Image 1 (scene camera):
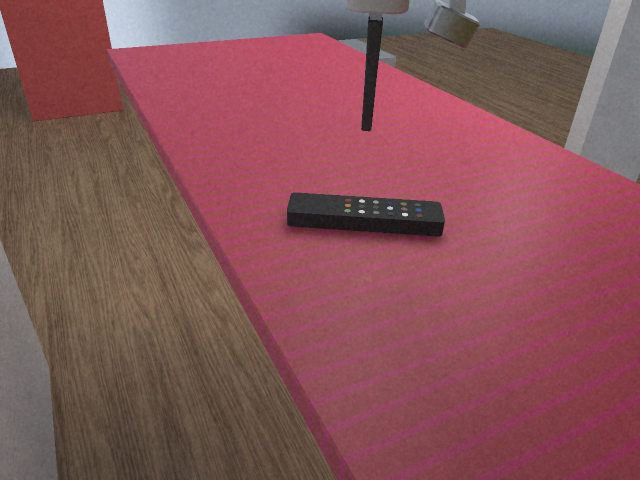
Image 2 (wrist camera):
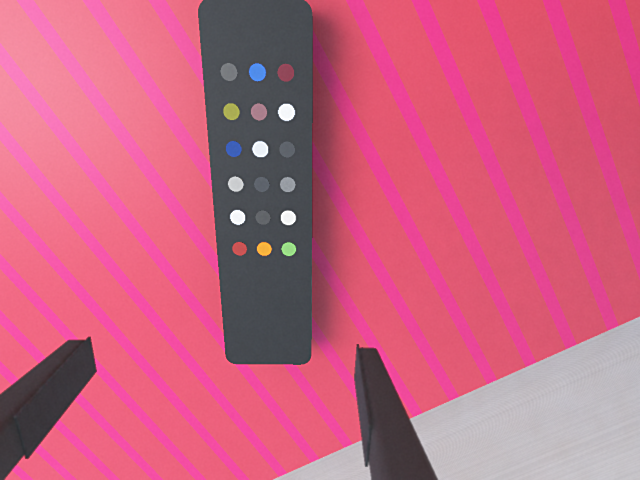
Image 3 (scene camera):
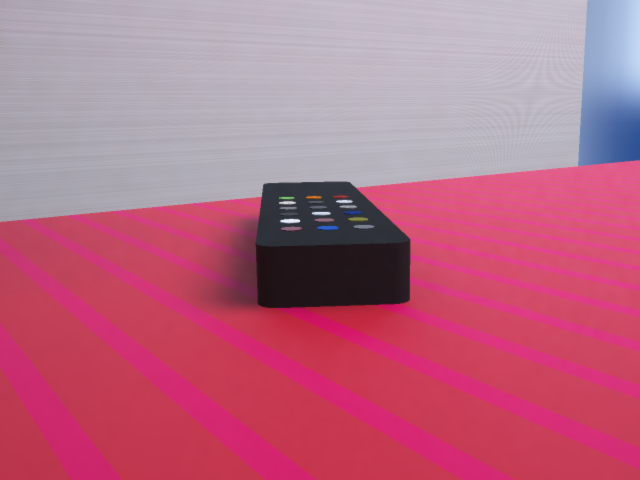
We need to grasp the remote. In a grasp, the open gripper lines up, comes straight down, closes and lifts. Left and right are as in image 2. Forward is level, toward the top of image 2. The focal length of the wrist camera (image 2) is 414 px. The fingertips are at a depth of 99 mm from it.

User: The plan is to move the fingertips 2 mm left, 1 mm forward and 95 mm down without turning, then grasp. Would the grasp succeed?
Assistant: No

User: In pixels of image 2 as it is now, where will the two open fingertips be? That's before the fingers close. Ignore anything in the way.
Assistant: (194, 225) and (332, 229)
